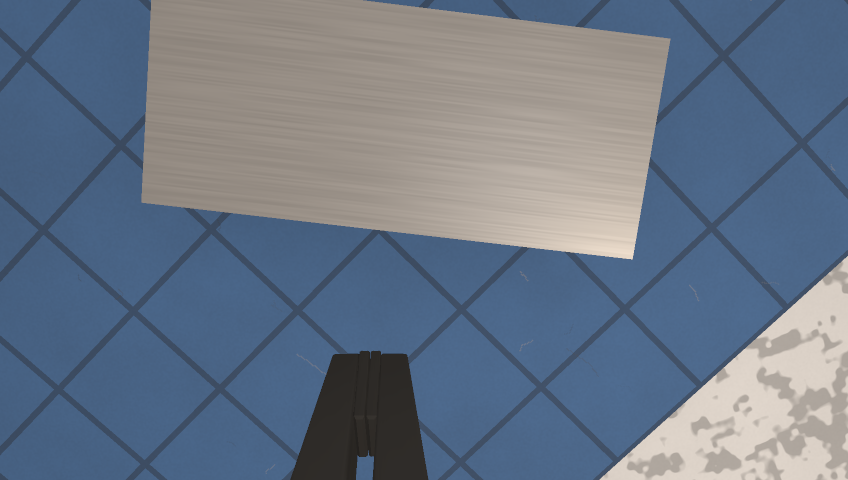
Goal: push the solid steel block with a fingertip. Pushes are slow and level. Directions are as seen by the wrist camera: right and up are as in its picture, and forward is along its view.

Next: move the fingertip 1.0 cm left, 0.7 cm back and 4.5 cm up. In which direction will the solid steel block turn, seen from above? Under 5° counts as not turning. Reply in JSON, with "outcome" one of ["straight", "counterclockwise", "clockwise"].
{"outcome": "clockwise"}

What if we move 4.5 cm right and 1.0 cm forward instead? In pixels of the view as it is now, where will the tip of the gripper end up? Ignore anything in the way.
(577, 361)

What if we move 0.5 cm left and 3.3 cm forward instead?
(361, 344)

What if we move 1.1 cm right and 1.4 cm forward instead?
(424, 357)
